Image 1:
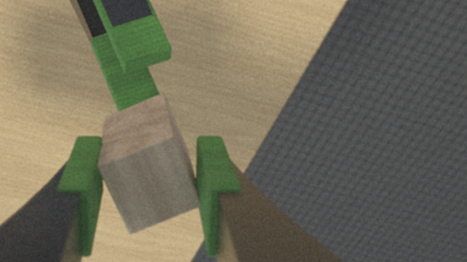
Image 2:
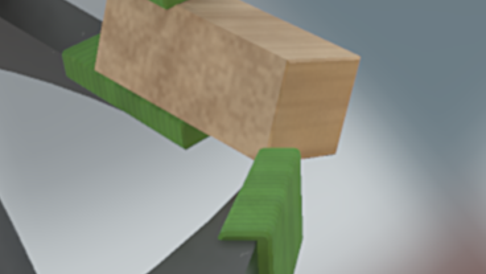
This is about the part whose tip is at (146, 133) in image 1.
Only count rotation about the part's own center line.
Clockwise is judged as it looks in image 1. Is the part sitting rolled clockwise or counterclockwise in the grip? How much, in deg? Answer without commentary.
23.1° counterclockwise
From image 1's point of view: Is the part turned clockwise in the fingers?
No
